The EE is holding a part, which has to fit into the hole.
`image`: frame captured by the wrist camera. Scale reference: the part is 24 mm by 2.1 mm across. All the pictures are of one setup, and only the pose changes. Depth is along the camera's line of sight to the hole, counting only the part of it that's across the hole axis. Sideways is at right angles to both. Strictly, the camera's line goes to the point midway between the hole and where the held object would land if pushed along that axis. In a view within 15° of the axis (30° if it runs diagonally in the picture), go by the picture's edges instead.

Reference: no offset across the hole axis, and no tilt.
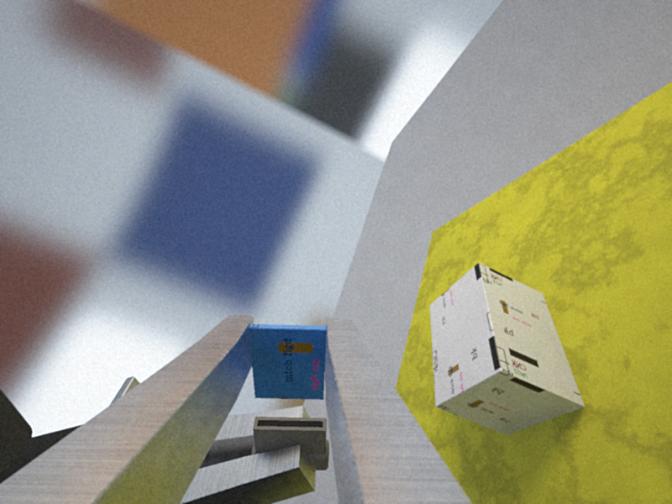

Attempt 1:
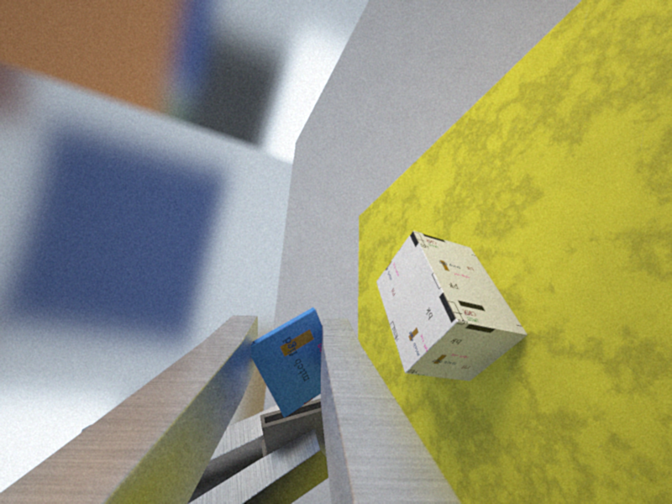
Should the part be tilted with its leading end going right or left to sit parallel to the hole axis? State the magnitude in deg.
left, 14°

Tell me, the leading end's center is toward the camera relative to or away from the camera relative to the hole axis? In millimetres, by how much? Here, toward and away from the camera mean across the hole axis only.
away, 0.6 mm

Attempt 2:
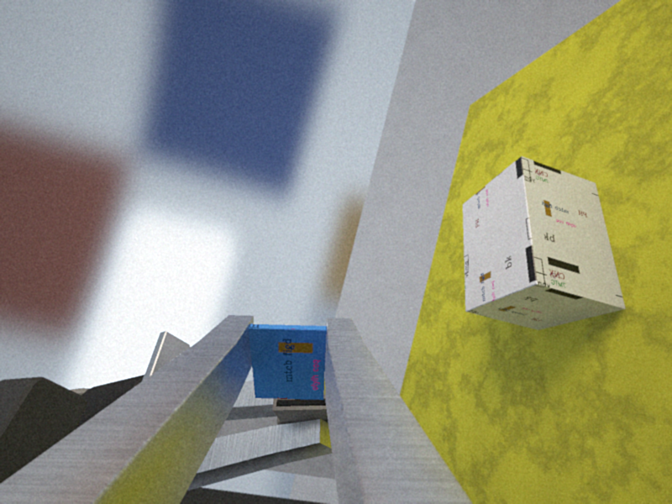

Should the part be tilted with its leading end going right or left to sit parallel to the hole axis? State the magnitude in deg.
right, 16°

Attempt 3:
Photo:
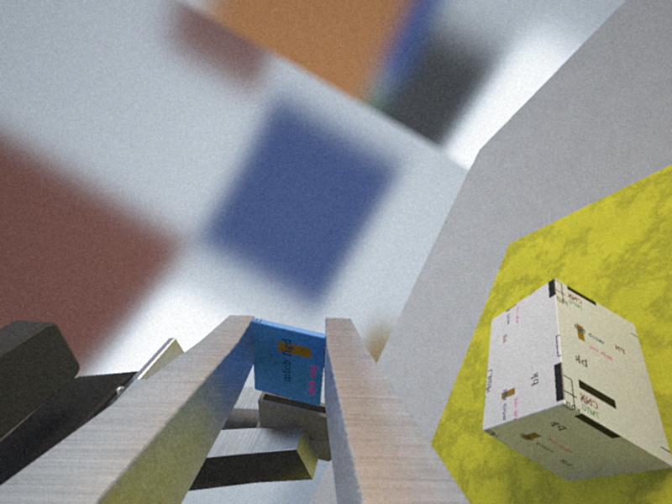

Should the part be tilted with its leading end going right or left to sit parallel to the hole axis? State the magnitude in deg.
right, 2°

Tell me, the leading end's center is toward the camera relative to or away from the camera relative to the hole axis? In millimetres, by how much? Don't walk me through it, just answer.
away, 1.0 mm

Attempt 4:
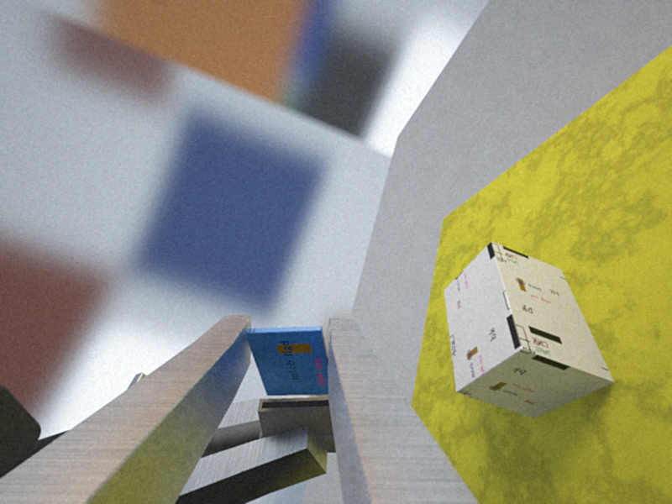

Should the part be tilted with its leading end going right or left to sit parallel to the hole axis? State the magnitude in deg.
left, 5°

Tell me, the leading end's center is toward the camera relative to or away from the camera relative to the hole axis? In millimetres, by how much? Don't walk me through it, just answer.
away, 1.7 mm
